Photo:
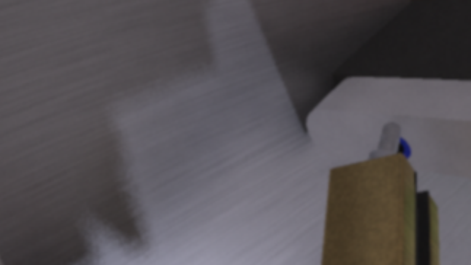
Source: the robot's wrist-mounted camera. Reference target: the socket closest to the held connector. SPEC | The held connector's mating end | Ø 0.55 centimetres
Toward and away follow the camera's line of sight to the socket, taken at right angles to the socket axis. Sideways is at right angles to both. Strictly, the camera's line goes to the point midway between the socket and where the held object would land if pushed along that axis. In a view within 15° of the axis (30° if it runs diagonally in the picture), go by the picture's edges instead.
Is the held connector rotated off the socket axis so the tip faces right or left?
Left

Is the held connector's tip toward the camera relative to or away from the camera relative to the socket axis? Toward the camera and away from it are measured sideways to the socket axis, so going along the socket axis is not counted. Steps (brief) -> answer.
Tip at (392, 126), socket at (396, 147)
Gap along the axis ≈ 2.6 mm
Pushed straight in, it lands at (397, 121)
Its miss has a component of 20.6 px toward the camera
Scale that way ≈ 2.18 px/mm
Offset = 20.6 / 2.18 = 9.4 mm
Final answer: Toward
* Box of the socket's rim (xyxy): [387, 139, 404, 154]
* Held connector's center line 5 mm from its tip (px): (389, 140)
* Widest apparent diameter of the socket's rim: 19 px
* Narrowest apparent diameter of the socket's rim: 12 px
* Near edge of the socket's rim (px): (400, 142)
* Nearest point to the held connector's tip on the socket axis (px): (392, 152)
